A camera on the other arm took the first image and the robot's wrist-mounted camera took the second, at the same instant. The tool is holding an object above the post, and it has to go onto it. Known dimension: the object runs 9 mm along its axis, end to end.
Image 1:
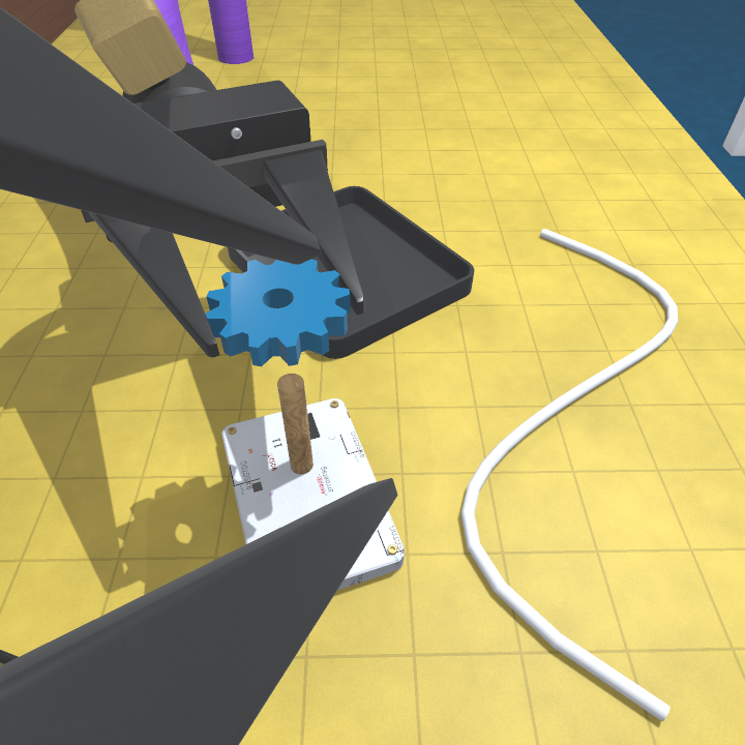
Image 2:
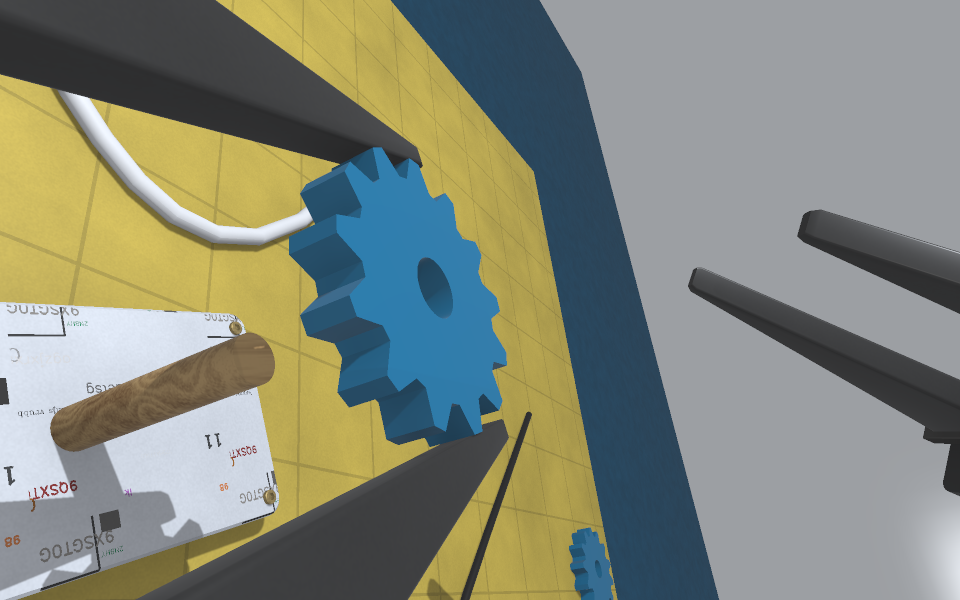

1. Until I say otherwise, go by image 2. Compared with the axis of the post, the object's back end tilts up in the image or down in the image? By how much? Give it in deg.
0°

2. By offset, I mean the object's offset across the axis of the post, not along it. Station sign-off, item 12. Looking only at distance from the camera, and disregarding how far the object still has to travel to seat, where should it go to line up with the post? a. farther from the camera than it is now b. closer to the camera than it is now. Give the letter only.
a

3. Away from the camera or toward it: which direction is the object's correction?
Away from the camera.

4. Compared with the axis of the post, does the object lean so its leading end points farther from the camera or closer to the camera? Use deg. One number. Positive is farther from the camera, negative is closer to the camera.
0
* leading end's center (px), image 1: x=280, y=317
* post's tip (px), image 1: x=290, y=383
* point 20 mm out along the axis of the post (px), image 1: x=286, y=349
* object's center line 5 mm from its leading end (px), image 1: x=279, y=307
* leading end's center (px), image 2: x=393, y=304
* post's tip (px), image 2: x=254, y=358
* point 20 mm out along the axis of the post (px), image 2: x=328, y=329
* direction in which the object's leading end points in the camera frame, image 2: [-0.86, 0.32, 0.39]
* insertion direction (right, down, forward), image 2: [-0.86, 0.32, 0.39]
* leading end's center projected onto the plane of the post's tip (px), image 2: x=251, y=359
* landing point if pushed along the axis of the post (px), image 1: x=289, y=381
